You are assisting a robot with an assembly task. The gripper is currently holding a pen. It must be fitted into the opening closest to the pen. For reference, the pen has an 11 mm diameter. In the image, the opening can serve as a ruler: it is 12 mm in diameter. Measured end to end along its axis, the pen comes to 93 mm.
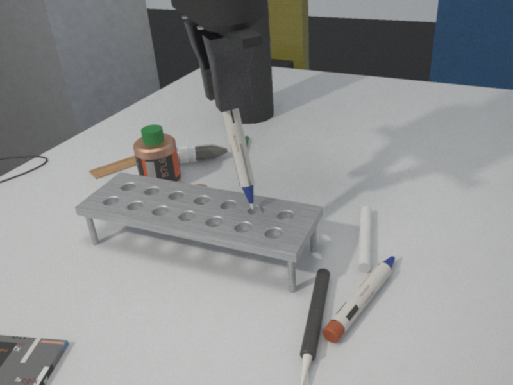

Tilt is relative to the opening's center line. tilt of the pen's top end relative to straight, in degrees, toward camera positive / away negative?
-11°

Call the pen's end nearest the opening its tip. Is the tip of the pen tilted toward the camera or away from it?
toward

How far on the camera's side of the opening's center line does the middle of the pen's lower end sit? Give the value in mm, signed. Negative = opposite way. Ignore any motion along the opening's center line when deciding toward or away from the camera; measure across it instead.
+0.6

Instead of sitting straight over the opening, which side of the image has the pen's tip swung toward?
Right

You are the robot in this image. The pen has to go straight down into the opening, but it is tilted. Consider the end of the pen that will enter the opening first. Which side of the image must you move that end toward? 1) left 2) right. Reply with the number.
1

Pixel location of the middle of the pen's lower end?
[252, 209]

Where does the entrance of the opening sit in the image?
[256, 209]

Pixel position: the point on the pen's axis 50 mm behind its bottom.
[237, 143]

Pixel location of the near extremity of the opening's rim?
[256, 214]

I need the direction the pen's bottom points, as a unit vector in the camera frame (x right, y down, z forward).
[0.20, 0.92, 0.34]

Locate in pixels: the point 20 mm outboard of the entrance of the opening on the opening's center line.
[254, 185]

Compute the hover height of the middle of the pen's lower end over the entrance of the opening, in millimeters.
1.2 mm

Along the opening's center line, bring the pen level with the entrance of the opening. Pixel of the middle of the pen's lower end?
[252, 210]
